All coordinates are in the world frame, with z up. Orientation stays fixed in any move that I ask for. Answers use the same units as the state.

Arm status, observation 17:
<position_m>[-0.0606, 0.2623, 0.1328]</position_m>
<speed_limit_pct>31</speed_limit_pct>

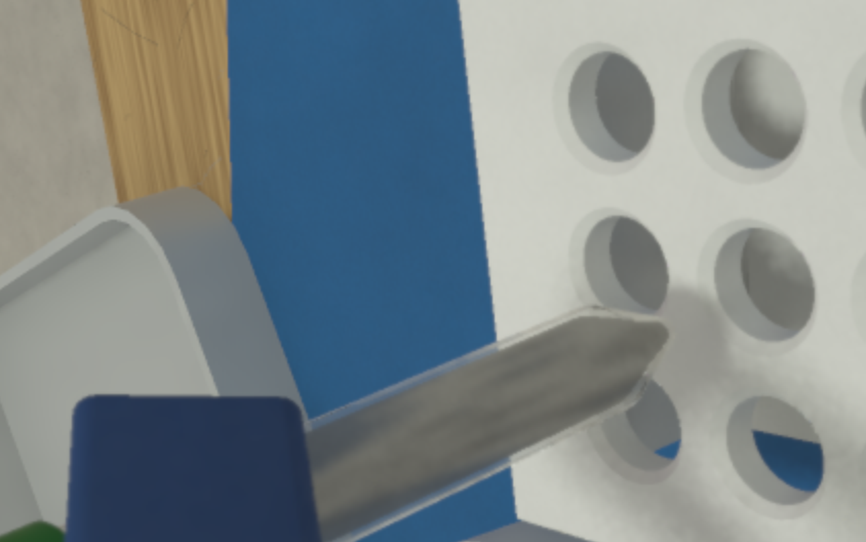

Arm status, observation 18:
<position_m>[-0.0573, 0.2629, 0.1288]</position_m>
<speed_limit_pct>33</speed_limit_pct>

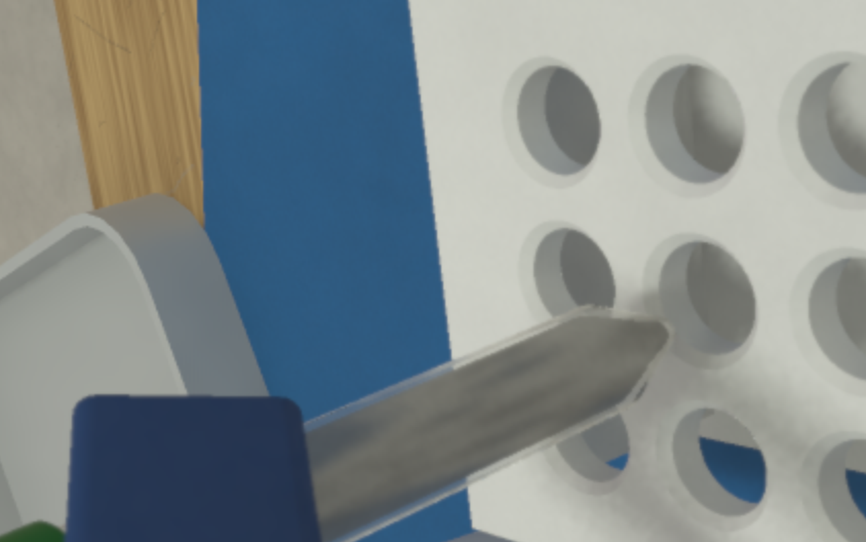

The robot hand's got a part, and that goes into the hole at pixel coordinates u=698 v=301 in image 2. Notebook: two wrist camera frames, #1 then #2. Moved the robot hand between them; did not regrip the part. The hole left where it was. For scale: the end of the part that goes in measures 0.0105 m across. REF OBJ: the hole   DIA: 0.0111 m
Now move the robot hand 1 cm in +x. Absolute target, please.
[-0.0473, 0.2629, 0.1288]
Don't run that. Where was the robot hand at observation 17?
[-0.0606, 0.2623, 0.1328]
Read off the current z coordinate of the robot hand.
0.1288 m
